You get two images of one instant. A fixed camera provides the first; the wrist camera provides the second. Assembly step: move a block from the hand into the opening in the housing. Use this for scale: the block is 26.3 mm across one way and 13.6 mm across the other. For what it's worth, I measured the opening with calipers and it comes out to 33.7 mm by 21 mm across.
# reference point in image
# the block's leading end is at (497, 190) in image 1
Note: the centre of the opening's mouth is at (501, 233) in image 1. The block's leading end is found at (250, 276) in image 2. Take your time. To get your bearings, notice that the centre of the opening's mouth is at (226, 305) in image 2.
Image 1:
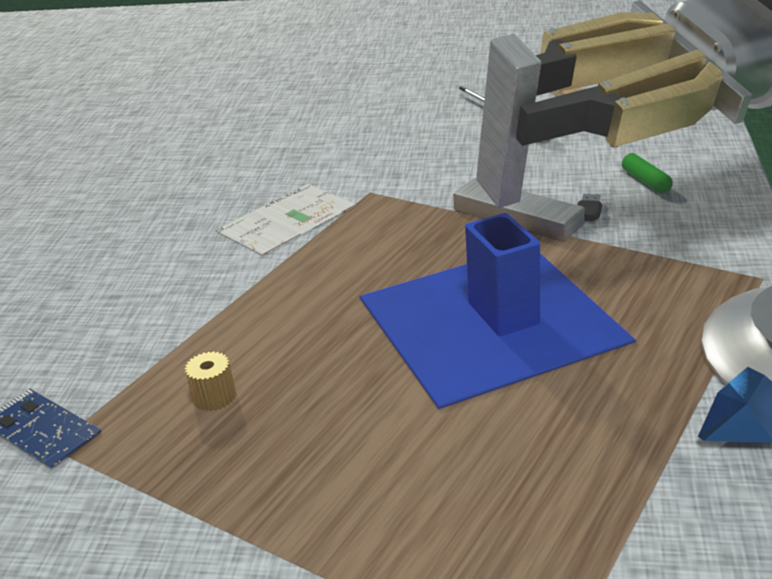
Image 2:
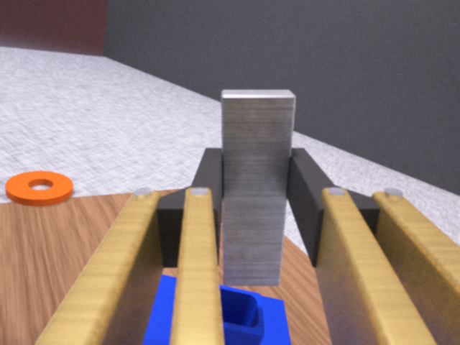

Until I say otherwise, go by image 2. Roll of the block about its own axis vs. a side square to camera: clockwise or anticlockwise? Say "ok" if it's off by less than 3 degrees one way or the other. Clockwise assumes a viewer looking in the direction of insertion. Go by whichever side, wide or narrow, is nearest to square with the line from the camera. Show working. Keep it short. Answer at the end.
Across its leading end, its midline runs from (224, 276) to (276, 276)
Square to the camera, that would run from (224, 274) to (277, 278)
So it's rolled about 5° anticlockwise
Final answer: Anticlockwise
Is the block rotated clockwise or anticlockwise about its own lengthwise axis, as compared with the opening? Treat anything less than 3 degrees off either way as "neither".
neither
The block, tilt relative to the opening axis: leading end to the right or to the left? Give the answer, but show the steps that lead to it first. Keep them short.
Leading end at (250, 276)
50 mm back along its center line: (254, 183)
If it were straight, that would be at (284, 186)
The difference has a component of 29.4 px to the left
At about 2.42 px/mm, that's 29.4 / 2.42 = 12.1 mm
Its top leans asin(12.1 / 50) = 14° that way, so its leading end points to the right
Final answer: Right
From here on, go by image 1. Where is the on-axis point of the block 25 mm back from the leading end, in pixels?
(502, 154)
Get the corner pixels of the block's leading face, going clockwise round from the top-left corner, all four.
(476, 179), (496, 173), (519, 202), (498, 208)
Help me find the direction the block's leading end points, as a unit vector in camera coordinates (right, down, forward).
[-0.01, 0.68, 0.74]
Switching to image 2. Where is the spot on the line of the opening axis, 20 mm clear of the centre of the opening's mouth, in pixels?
(236, 275)
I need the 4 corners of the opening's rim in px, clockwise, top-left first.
(197, 283), (256, 296), (259, 329), (191, 315)
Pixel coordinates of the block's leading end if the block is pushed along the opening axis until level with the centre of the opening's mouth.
(238, 309)
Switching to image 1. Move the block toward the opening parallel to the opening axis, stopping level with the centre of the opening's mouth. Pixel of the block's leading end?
(498, 227)
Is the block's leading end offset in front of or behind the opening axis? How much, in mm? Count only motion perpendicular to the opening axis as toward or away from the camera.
6.2 mm behind
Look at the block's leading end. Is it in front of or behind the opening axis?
Behind
